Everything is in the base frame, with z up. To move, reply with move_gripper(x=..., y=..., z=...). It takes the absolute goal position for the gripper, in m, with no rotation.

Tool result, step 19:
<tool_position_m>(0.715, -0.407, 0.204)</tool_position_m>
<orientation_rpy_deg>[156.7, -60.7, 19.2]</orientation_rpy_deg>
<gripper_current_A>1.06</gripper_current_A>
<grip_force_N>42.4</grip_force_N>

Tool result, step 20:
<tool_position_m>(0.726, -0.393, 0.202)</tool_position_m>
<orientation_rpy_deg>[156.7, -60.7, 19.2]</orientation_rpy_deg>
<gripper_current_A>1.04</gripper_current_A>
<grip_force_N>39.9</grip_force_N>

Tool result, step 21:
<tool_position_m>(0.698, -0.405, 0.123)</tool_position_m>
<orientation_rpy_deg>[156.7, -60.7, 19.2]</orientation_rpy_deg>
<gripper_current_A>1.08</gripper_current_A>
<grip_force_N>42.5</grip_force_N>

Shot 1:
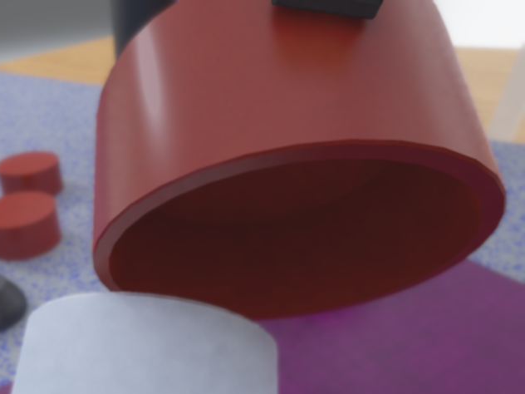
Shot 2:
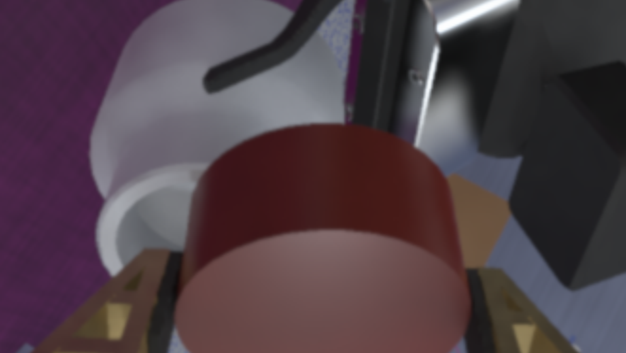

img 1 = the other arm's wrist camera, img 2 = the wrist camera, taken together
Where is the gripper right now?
(0.698, -0.405, 0.123)
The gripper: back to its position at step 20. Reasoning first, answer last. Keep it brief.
Now at (0.698, -0.405, 0.123)
Move by (0.028, 0.012, 0.079)
x: 0.698 + 0.028 = 0.726
y: -0.405 + 0.012 = -0.393
z: 0.123 + 0.079 = 0.202
Final answer: move_gripper(x=0.726, y=-0.393, z=0.202)
